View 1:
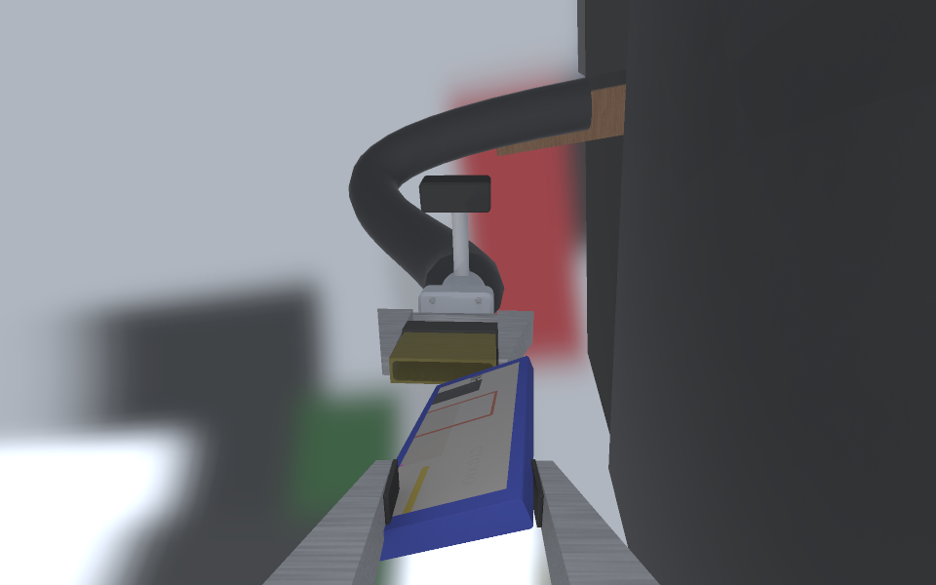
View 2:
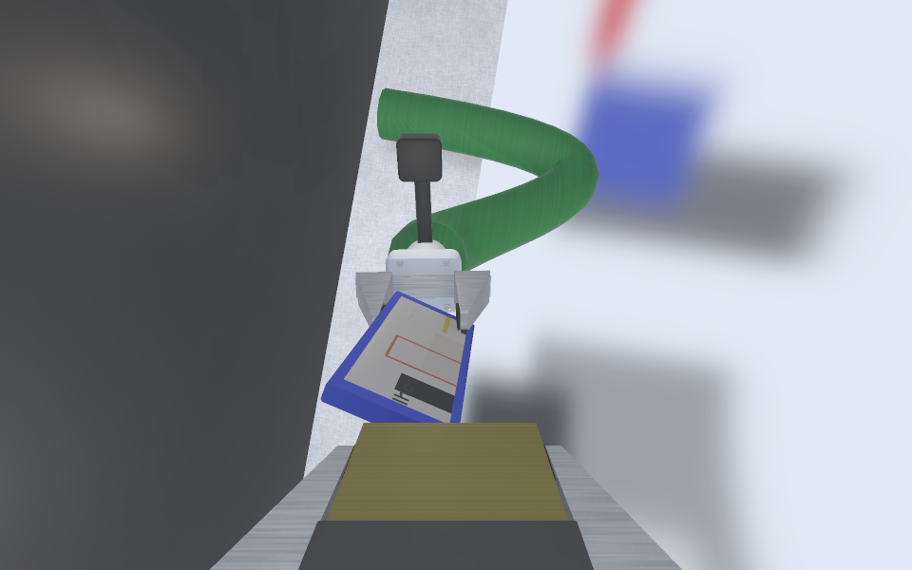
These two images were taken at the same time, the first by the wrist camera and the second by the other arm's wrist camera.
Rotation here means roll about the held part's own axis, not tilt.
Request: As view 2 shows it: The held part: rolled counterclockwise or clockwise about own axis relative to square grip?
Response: clockwise
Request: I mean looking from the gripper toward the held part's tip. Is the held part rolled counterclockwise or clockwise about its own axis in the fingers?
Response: counterclockwise
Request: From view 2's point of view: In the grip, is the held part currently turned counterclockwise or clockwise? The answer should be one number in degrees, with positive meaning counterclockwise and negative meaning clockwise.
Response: -23
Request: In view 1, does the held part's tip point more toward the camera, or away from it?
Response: away
